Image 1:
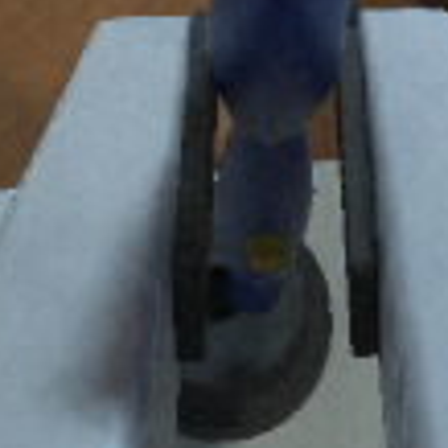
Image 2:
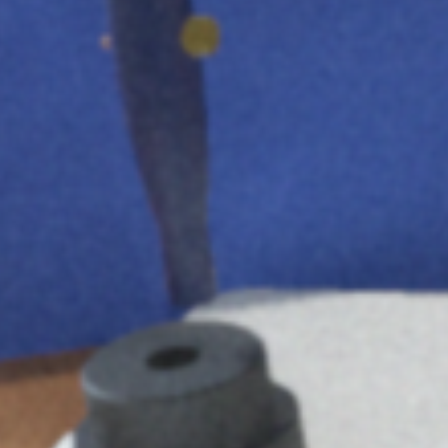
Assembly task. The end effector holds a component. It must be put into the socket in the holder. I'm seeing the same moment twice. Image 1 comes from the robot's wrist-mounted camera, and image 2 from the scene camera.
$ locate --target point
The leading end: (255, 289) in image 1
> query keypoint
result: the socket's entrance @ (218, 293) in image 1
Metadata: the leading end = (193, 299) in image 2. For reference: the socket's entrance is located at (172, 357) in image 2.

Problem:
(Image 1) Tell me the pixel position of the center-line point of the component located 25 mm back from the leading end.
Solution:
(263, 188)
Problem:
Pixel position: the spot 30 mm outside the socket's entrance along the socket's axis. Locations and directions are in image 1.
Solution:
(199, 173)
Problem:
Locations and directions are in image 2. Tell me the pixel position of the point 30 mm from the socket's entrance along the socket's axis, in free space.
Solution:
(111, 31)
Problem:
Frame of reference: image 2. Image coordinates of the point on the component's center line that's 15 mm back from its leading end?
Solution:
(168, 135)
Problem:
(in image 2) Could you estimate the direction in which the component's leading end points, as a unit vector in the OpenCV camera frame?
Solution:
[0.12, 0.92, 0.38]
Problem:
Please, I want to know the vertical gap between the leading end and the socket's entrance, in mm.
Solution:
4.0
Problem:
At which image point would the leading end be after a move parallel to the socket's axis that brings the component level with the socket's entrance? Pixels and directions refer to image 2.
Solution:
(201, 341)
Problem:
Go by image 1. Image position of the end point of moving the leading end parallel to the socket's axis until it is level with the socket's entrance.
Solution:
(256, 303)
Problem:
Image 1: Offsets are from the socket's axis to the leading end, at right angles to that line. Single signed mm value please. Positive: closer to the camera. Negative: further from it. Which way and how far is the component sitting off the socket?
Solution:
1.4
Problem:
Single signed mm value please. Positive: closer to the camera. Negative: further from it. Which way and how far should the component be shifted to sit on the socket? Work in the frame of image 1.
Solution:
-1.4
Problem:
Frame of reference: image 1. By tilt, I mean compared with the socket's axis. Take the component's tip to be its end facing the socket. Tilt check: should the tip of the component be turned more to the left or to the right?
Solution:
right
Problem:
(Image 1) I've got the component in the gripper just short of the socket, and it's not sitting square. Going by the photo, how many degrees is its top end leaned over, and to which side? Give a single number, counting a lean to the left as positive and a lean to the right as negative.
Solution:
-3.3°
